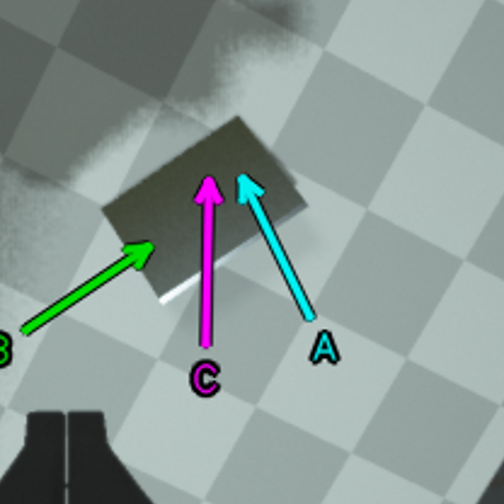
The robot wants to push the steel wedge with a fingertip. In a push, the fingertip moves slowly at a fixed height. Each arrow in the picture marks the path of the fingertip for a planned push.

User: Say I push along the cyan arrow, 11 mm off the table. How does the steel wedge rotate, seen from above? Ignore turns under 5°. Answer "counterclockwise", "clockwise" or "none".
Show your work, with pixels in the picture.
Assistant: The push goes from (310, 317) to (242, 179).
In the picture, it goes mostly up.
The center of mass is at (206, 217).
The push's line passes right of the center of mass.
Pushing up, right of the center of mass, turns it counterclockwise.
Answer: counterclockwise
